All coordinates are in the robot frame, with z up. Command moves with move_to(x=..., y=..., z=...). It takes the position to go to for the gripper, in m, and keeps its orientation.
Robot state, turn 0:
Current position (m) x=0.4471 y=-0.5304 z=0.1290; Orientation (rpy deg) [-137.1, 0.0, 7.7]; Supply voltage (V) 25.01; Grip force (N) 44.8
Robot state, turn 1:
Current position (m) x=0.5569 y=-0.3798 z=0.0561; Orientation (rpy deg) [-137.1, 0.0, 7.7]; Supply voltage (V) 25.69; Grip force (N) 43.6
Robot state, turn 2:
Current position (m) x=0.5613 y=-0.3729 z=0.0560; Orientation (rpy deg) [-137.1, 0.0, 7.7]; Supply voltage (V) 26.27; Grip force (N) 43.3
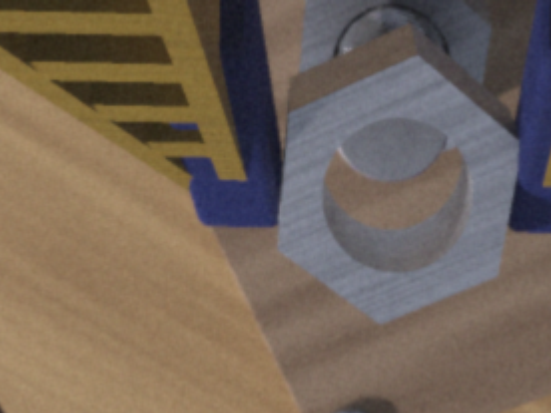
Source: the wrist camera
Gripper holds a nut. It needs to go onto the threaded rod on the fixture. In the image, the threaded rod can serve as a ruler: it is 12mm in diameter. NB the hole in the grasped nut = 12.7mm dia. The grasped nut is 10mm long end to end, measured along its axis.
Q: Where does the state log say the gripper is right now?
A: x=0.5613 y=-0.3729 z=0.0560

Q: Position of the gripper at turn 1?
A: x=0.5569 y=-0.3798 z=0.0561
